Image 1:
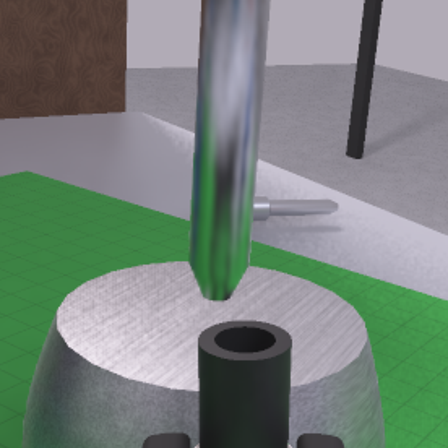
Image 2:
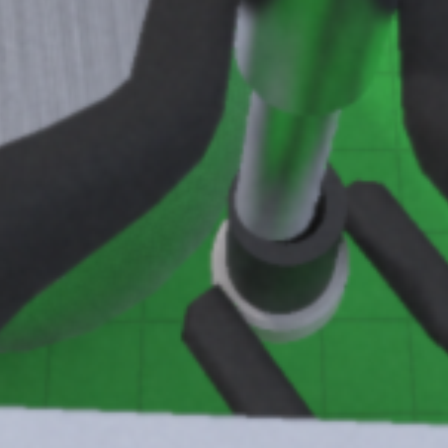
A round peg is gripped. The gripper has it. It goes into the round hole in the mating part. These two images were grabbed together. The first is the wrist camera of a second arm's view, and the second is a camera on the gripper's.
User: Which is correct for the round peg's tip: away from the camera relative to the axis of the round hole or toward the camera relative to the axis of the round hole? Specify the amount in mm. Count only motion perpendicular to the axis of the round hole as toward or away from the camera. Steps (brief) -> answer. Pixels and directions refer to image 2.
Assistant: Image 2: tip at x=271, y=218, round hole at x=287, y=204
Image 1: tip at x=216, y=295, round hole at x=245, y=339
Let g be the gap along the axis, d the offset away from image 2's camera, and s the offset to the right in image 2
s ≈ -1.4 mm
In image 2 it looks -1.5 mm out along the axis: 0.32 g + 0.95 d + 0.01 s = -1.5
In image 1 it looks 5.4 mm out along the axis: 0.9 g + 0.32 d - 0.29 s = 5.4
Solving: g = 6.9 mm, d = -3.9 mm
=> toward, 3.9 mm

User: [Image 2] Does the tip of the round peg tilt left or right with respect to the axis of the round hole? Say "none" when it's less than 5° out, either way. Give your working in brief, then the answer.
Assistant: Tip at x=271, y=218
30 mm back along its center line: x=300, y=83
If it were straight, that would be at x=283, y=98
The difference has a component of 15.4 px right
At about 12.32 px/mm, that's 15.4 / 12.32 = 1.2 mm
Its rear end leans asin(1.2 / 30) = 2° that way, so its tip points left
=> none

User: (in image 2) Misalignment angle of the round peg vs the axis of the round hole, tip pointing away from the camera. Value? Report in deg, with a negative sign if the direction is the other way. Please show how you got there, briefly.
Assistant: If it were straight, the round peg would be seen about 18° from end-on
It's seen about 21° from end-on
Its rear end leans 21 - 18 = 3° away from the camera, so its tip points toward the camera
=> -3

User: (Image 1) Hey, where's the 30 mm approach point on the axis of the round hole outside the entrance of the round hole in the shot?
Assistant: x=247, y=107

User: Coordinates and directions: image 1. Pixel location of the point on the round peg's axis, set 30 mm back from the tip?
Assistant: x=233, y=47

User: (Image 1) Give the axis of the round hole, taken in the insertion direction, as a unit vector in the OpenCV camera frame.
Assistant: [-0.03, 0.92, 0.39]

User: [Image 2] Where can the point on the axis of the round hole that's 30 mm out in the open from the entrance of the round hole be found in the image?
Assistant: x=300, y=88

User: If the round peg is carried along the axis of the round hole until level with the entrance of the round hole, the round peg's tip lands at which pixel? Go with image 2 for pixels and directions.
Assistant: x=269, y=241

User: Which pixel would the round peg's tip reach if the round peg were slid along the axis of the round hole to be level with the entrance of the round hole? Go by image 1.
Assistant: x=216, y=345
